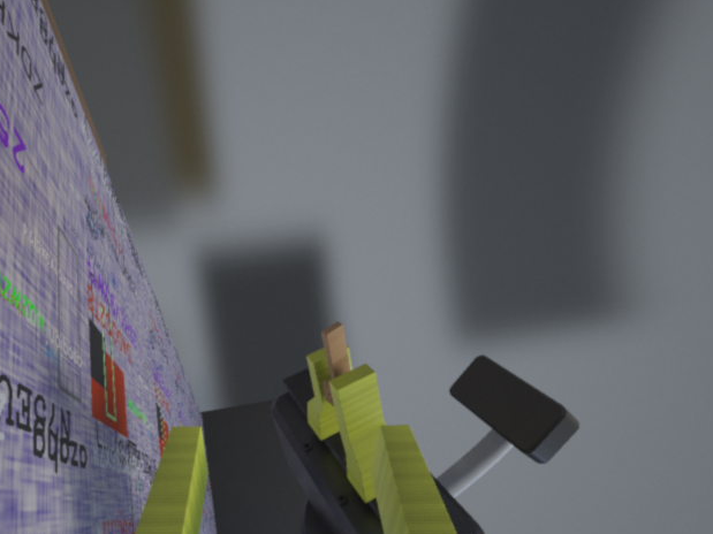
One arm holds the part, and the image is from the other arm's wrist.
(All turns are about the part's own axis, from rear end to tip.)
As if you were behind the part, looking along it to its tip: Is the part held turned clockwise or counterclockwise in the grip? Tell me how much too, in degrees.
11 degrees clockwise
